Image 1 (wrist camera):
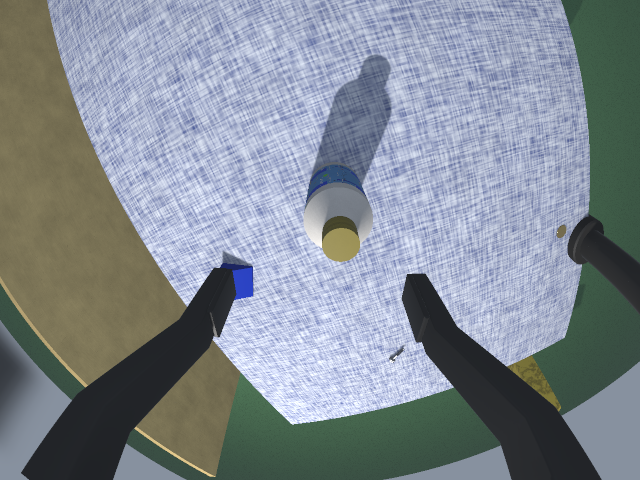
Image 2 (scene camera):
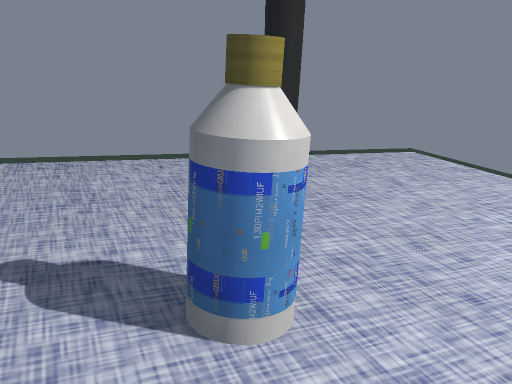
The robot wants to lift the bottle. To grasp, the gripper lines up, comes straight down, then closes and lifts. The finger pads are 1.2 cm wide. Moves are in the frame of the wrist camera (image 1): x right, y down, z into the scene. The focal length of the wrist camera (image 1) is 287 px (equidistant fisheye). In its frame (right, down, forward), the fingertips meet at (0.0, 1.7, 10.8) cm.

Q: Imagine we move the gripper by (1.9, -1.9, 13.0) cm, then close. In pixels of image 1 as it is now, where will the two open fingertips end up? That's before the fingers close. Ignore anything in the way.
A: (302, 236) and (381, 239)

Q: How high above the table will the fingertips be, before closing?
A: 12.2 cm

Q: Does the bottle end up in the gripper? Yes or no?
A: Yes
